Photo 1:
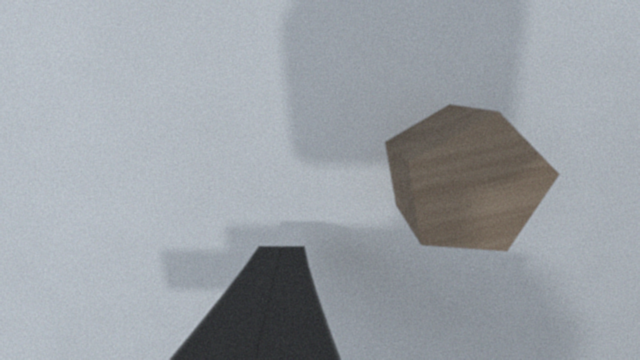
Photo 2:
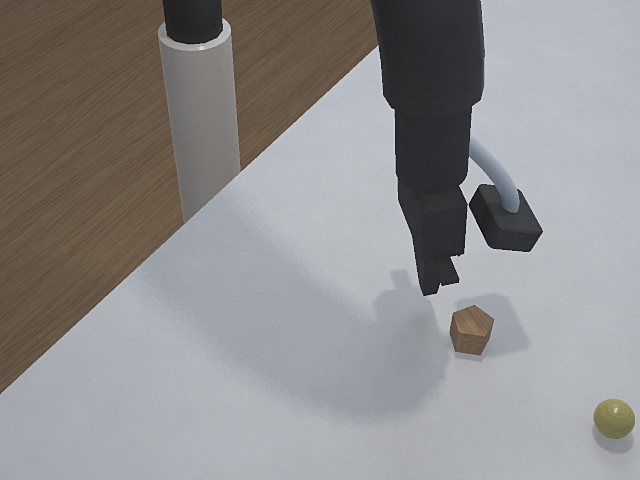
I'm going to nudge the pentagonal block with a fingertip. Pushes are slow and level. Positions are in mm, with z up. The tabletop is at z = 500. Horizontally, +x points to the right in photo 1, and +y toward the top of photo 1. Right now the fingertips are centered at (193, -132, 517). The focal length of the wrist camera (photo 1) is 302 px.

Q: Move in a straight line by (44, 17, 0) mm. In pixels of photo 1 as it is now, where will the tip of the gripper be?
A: (443, 207)

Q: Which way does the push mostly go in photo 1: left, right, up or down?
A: right

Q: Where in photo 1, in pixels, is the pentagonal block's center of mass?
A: (454, 176)

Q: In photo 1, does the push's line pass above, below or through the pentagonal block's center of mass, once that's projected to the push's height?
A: Below it

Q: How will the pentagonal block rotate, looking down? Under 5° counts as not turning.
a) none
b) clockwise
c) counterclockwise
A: c
